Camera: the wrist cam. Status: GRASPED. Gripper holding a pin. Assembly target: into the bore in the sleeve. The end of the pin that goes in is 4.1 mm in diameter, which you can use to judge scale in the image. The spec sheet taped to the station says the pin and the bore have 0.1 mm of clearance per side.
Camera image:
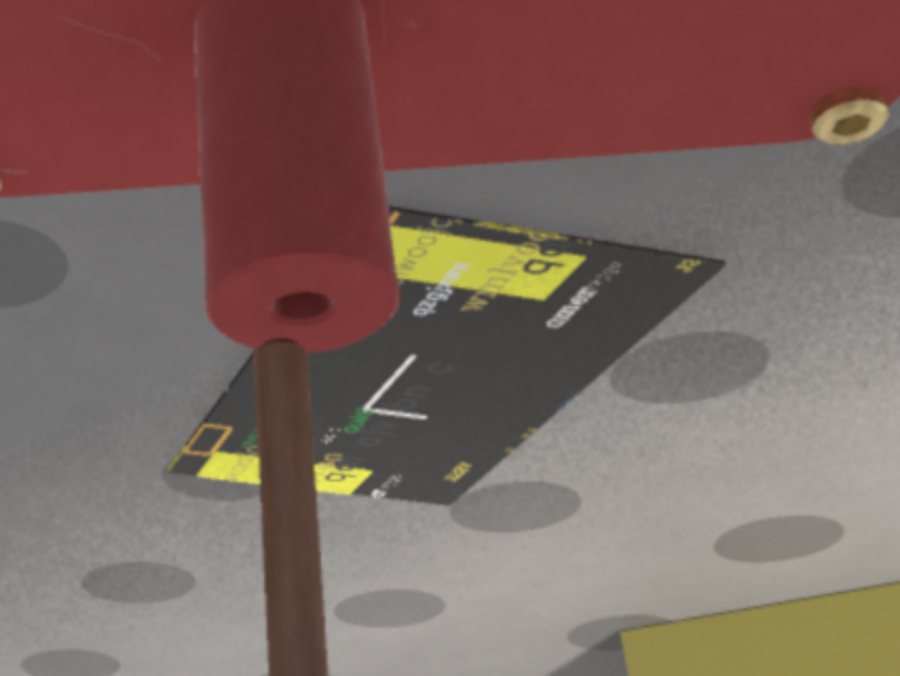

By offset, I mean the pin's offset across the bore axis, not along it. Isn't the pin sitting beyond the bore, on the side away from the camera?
Yes
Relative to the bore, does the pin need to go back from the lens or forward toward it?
Forward toward the lens, 0.8 mm.
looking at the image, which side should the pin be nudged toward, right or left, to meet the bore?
right
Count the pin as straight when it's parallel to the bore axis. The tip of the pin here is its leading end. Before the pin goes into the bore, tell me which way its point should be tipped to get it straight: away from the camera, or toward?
Away
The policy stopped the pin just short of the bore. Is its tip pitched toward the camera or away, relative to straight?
Its tip is pitched toward the camera.
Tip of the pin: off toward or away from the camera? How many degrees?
Toward, 4°
